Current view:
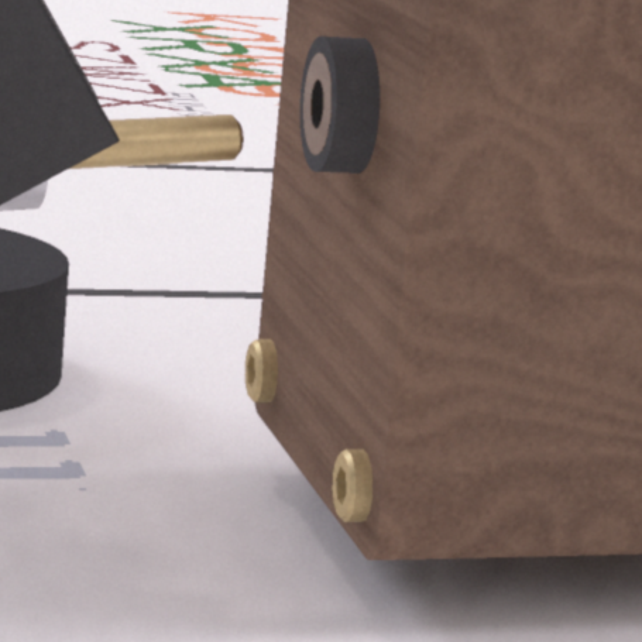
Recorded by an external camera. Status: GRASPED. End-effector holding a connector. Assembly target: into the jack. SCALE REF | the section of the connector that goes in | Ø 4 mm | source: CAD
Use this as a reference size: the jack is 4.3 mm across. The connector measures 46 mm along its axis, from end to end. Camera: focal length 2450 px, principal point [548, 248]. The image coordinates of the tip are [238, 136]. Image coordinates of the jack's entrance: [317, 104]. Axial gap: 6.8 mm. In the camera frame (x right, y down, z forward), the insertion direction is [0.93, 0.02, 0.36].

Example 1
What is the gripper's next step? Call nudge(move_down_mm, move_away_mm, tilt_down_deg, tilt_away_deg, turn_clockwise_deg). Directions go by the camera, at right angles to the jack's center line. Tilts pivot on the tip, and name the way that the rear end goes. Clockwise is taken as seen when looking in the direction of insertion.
nudge(-3.1, -0.4, -5, 6, 0)
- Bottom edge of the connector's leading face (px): [238, 153]
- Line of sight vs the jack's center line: 74 deg
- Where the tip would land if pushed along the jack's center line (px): [315, 140]
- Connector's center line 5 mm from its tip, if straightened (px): [180, 134]
